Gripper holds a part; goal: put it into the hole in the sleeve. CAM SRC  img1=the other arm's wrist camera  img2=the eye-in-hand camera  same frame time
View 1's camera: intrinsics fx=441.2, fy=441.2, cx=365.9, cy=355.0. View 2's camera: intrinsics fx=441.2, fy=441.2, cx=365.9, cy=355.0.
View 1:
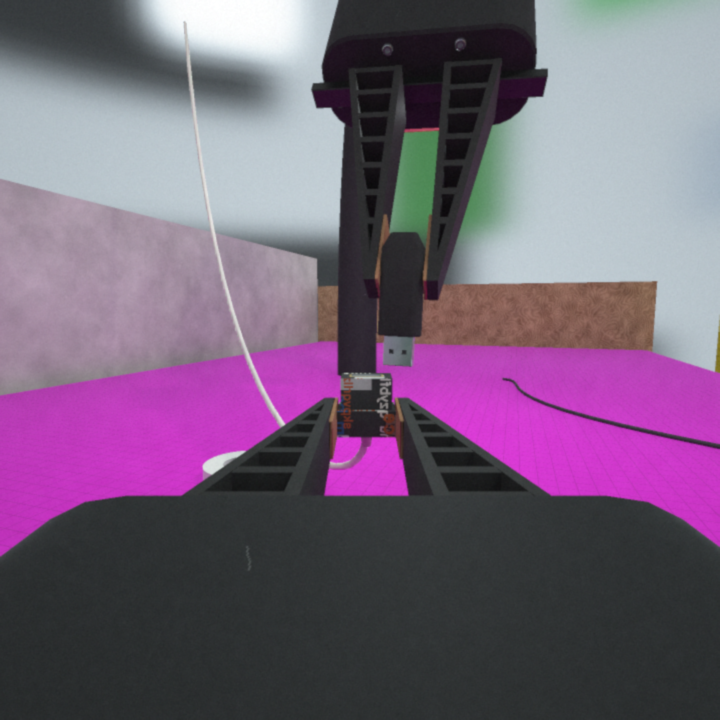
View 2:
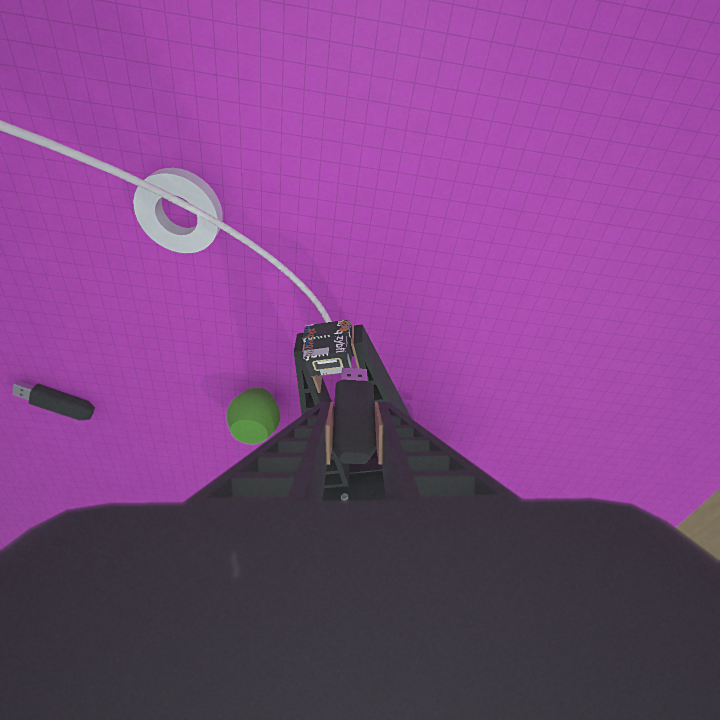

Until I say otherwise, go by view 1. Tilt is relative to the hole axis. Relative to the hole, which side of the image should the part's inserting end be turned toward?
Right
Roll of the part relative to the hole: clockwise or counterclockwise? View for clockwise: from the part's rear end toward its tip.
clockwise
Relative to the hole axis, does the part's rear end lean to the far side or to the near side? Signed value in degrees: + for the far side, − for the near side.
3
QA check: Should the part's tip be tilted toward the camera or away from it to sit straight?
The tip should be tilted 3° away from the camera.
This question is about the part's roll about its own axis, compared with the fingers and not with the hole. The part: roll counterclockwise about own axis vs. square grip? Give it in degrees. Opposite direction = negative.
-4
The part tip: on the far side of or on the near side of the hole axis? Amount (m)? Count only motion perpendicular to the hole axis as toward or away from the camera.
near side, 0.0022 m
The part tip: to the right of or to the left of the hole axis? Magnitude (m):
right, 0.0130 m
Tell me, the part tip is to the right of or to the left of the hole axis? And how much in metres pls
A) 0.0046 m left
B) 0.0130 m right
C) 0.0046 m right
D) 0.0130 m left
B
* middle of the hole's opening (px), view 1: [366, 375]
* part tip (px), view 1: [398, 365]
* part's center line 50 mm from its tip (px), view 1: [404, 240]
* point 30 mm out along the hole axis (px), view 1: [366, 302]
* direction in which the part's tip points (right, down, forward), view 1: [-0.04, 1.00, 0.07]
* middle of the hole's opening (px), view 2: [327, 364]
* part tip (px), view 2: [354, 371]
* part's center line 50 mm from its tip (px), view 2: [354, 452]
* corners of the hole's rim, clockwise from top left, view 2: [313, 362], [338, 359], [340, 366], [316, 369]
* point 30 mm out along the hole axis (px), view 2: [322, 409]
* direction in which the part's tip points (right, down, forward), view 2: [-0.02, -0.60, 0.80]
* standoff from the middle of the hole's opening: 0.0047 m
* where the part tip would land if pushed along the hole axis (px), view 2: [354, 365]
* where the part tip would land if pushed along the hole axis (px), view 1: [398, 376]
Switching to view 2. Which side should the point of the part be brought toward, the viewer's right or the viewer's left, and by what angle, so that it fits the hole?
The viewer's right, 2°
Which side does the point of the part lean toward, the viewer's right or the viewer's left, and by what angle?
The viewer's left, 2°
